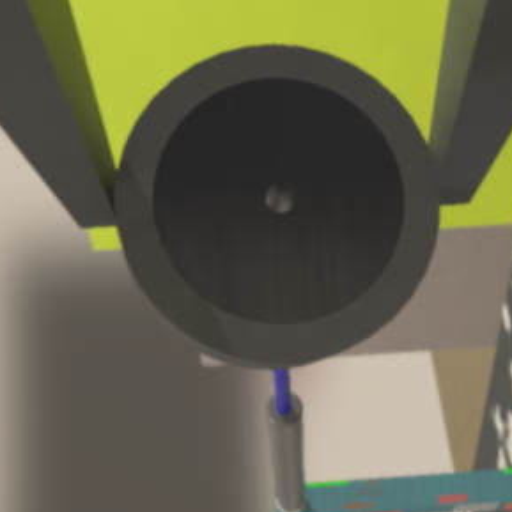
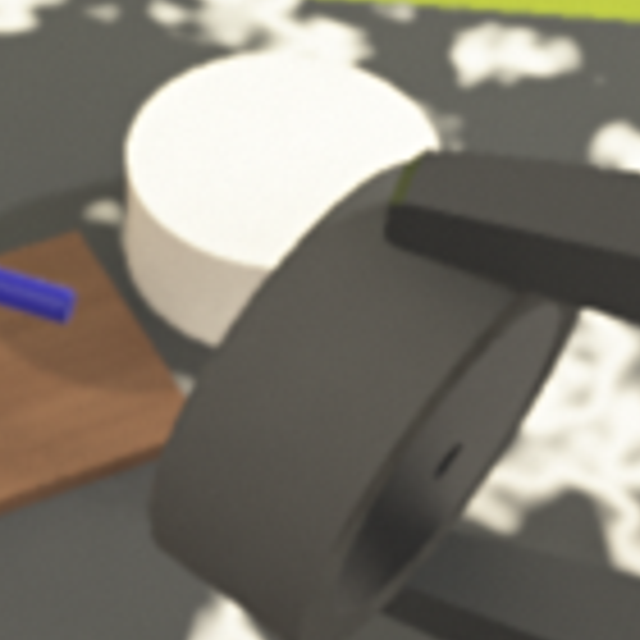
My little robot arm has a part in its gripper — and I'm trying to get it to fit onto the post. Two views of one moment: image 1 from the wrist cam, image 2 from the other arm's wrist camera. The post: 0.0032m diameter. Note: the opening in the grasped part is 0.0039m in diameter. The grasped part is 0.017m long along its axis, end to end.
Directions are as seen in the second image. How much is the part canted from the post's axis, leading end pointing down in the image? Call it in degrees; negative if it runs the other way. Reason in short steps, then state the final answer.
Leading end at (292, 354)
10 mm back along its center line: (384, 417)
If it were straight, that would be at (401, 387)
The difference has a component of 34.1 px down in the image
At about 11.44 px/mm, that's 34.1 / 11.44 = 3.0 mm
Its back end leans asin(3.0 / 10) = 17° that way, so its leading end points up in the image
Final answer: -17

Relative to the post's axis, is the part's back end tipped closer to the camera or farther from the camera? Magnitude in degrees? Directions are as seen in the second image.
7 deg closer

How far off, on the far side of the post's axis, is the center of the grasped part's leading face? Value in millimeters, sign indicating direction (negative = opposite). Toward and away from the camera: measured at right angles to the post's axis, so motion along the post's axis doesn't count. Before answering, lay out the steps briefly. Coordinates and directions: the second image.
The second image: leading end at (292, 354), post at (69, 307)
The first image: leading end at (269, 223), post at (275, 296)
Let g be the gap along the axis, d the offset away from the second image's camera, and s the offset downward in the second image
s ≈ -1.8 mm
In the second image it looks 20.2 mm out along the axis: 0.96 g + 0.26 d = 20.2
In the first image it looks -0.2 mm across the axis (right is positive): 0.76 d + 0.65 s = -0.2
Solving: g = 20.7 mm, d = 1.3 mm
Final answer: 1.3
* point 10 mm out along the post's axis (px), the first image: (273, 269)
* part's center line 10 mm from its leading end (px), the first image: (275, 208)
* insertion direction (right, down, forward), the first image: [0.01, 0.52, 0.86]
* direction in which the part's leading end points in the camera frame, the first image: [-0.12, 0.24, 0.96]
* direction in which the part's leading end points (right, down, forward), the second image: [-0.74, -0.54, 0.41]
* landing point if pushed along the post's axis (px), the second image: (78, 290)
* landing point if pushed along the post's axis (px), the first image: (273, 283)

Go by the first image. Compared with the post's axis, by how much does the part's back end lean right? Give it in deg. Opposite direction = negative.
6

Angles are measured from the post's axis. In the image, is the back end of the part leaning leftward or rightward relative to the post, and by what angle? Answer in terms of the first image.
Rightward, 6°
